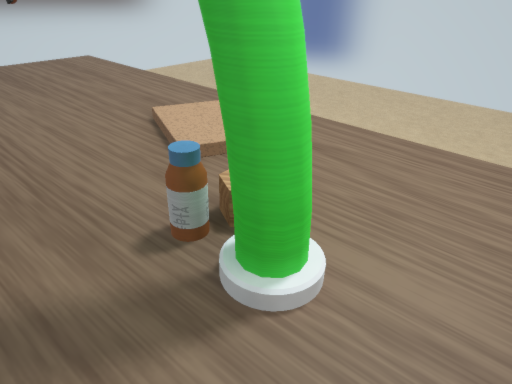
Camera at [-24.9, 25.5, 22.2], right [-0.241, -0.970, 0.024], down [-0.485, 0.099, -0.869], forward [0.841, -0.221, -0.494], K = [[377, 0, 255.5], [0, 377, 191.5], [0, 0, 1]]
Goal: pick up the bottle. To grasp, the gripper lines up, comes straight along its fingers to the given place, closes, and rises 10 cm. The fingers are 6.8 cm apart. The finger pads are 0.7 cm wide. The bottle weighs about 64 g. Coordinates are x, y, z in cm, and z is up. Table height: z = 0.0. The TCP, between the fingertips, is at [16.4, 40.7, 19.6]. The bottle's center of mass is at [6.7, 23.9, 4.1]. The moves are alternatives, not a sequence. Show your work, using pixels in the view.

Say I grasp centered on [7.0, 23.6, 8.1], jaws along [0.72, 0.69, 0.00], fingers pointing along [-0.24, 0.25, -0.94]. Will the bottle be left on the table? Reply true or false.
Open fingertips: [160, 146] and [217, 164]
Their height above the table: 8.1 cm
Way in: clear.
The fingers overlap it by 1.2 cm from their tips.
Width at the pads: 2.7 cm
Once gripped, the pads press on it about 5° from head-on.
Weight: about 64 g
Center of mass: [187, 194]
The pads can hold that.
Answer: false

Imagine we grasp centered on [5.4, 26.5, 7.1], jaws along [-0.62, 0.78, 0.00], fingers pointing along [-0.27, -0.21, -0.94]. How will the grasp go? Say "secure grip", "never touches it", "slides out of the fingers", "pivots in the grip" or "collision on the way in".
Open fingertips: [122, 190] and [185, 162]
Their height above the table: 7.1 cm
Way in: a finger hits the bottle at [179, 141].
Answer: collision on the way in
